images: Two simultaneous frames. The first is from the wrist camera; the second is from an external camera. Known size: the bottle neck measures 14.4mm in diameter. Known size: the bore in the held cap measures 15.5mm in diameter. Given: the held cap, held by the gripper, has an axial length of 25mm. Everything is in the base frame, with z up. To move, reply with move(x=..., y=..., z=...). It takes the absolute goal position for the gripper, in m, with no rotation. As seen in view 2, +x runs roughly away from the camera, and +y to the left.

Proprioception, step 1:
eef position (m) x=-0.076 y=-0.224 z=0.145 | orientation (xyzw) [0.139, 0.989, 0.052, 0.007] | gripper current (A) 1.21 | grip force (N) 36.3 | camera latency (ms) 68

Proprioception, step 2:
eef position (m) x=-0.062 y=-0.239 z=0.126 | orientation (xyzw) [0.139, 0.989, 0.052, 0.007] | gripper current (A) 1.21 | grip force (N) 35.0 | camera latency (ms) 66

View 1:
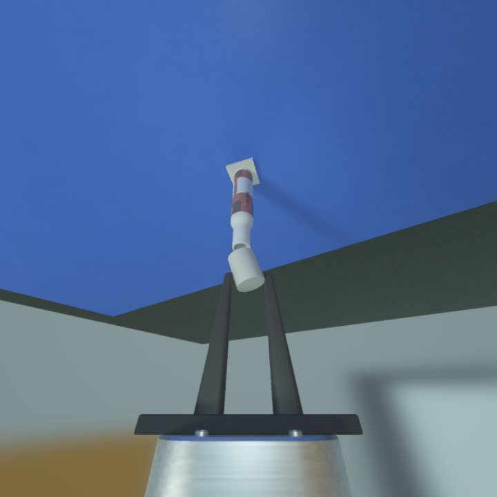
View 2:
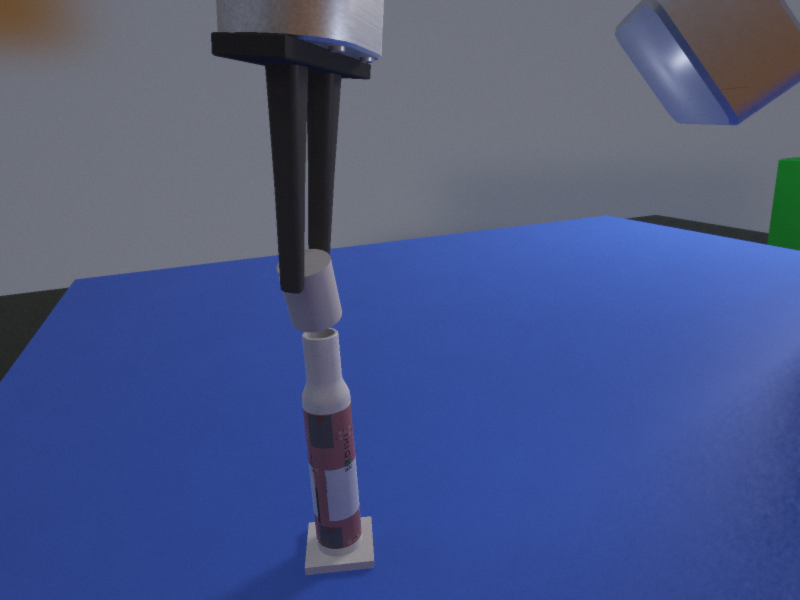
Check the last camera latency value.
66 ms

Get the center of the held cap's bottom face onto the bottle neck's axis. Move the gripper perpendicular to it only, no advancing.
move(x=-0.062, y=-0.240, z=0.126)
